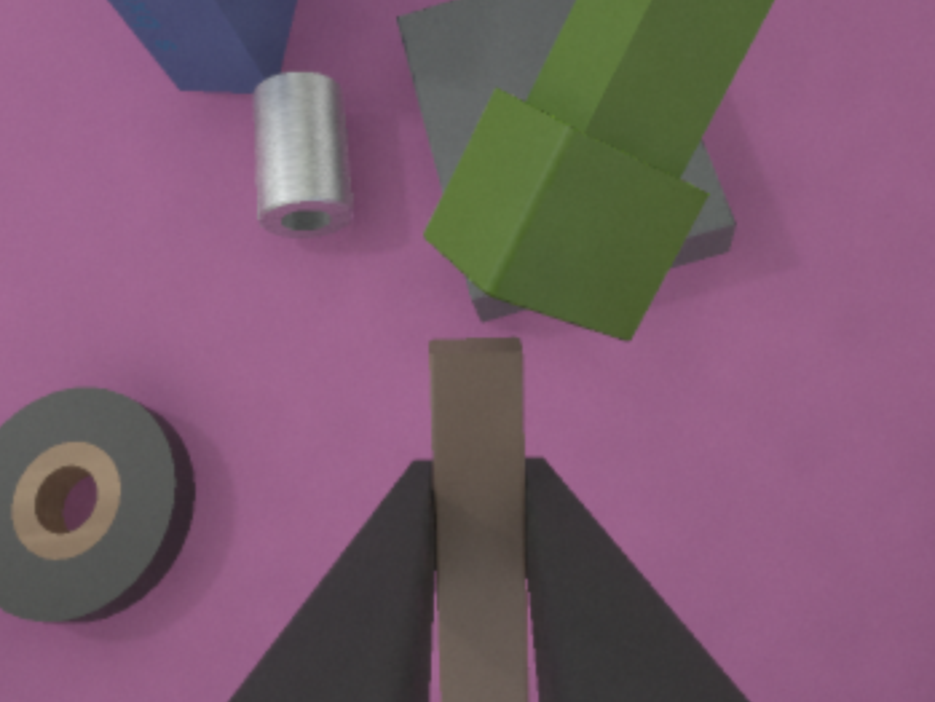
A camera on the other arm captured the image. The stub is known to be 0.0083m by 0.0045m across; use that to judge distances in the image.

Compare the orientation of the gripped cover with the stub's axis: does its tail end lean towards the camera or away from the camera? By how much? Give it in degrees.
1 degree away
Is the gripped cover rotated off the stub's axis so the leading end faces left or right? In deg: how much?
28 degrees left
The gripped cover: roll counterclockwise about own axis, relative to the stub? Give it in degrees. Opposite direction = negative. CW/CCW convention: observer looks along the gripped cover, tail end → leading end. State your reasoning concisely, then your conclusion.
Across its leading end, its midline runs from [449, 263] to [593, 313]
Matched to the stub, that would run from [439, 248] to [609, 329]
So it's rolled about 28° counterclockwise
So: 28
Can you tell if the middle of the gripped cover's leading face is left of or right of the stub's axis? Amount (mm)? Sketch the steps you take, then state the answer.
Leading end at [525, 289], stub at [475, 345]
Gap along the axis ≈ 5.0 mm
Pushed straight on, it lands at [526, 343]
Its miss has a component of 50.8 px right
Scale that way ≈ 11.16 px/mm
Offset = 50.8 / 11.16 = 4.6 mm
So: 4.6 mm right
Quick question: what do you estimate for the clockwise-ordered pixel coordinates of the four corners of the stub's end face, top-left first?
[429, 339], [519, 336], [523, 351], [428, 354]
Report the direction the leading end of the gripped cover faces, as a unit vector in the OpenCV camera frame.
[-0.44, 0.89, 0.15]
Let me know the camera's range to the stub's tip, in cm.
9.2 cm
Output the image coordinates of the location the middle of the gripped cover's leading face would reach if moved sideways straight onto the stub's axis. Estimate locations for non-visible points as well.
[473, 291]
